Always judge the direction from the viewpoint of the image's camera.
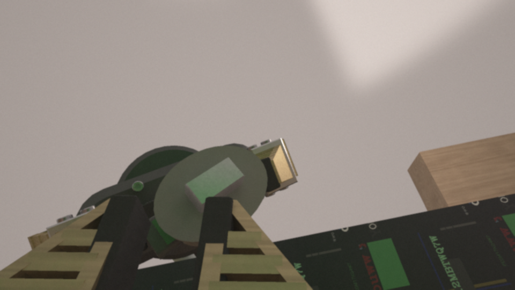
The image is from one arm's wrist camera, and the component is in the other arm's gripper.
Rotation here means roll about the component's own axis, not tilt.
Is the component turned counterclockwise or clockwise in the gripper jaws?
counterclockwise
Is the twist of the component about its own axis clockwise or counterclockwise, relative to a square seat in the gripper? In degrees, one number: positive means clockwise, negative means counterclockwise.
-11.5
